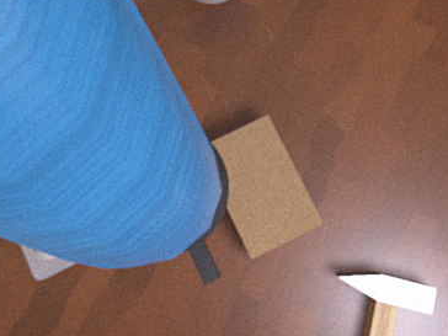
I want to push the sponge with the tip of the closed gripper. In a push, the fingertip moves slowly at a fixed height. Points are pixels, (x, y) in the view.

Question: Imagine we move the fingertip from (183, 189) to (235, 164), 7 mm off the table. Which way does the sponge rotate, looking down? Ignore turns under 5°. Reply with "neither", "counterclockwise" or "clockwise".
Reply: clockwise
